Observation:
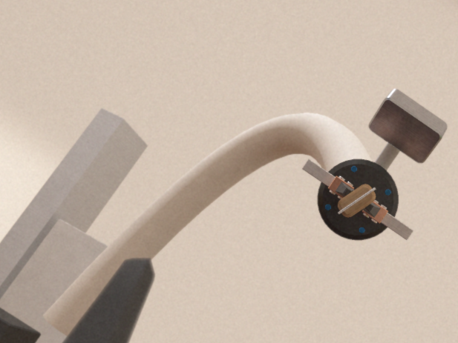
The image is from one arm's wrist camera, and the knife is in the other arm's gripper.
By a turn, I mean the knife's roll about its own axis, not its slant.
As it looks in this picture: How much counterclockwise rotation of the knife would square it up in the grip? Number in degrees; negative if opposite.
21
